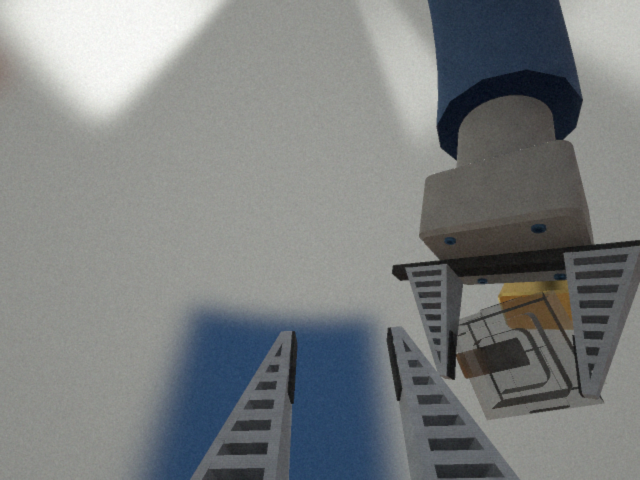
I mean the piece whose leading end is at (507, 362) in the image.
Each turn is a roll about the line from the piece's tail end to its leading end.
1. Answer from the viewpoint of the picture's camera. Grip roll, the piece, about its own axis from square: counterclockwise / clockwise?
counterclockwise

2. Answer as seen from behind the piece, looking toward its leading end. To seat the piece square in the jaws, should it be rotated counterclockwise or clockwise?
counterclockwise

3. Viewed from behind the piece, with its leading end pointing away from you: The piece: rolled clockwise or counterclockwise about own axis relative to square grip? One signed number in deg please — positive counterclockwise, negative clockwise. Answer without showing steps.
-18.8
